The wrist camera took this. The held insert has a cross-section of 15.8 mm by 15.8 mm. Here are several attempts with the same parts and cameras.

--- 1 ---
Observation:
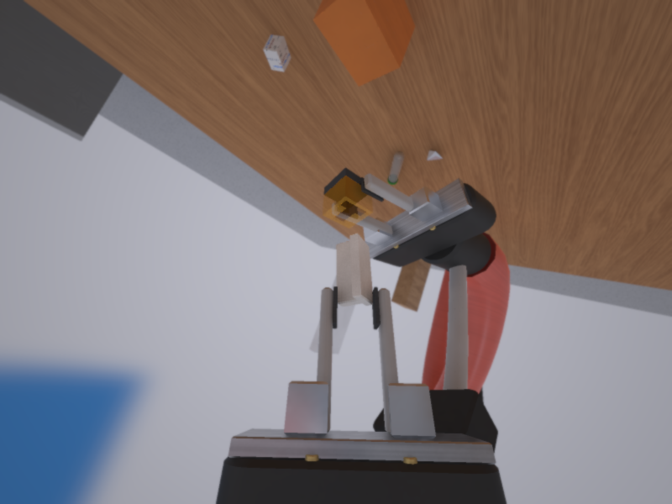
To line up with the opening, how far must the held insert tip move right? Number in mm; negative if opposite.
-2.0
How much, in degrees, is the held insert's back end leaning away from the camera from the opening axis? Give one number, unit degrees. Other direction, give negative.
0
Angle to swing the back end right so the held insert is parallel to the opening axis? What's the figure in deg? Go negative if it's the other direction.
-2
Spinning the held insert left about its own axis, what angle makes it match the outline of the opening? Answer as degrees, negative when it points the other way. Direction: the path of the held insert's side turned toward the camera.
23
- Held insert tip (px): (350, 242)
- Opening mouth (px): (347, 214)
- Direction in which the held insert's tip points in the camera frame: [-0.01, -0.87, 0.50]

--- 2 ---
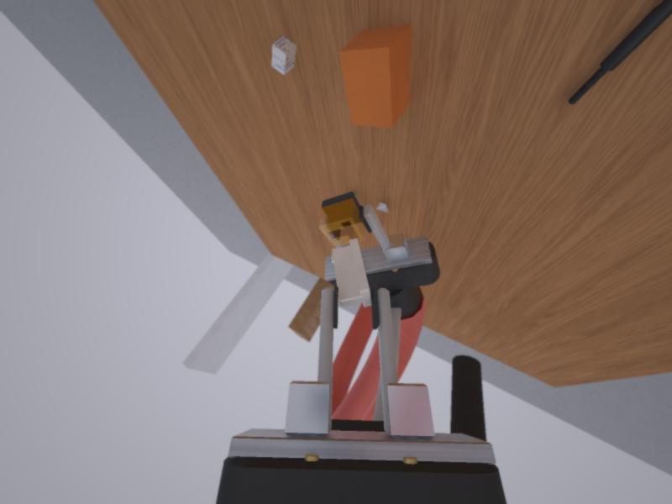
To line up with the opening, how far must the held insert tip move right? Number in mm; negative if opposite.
-3.3
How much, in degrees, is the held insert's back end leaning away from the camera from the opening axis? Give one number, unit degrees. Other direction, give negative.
-6
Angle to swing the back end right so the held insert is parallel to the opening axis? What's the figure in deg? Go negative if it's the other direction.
-11
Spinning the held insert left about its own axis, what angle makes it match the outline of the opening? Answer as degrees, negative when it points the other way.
13
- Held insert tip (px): (346, 249)
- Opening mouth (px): (341, 233)
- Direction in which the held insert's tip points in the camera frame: [-0.11, -0.73, 0.67]
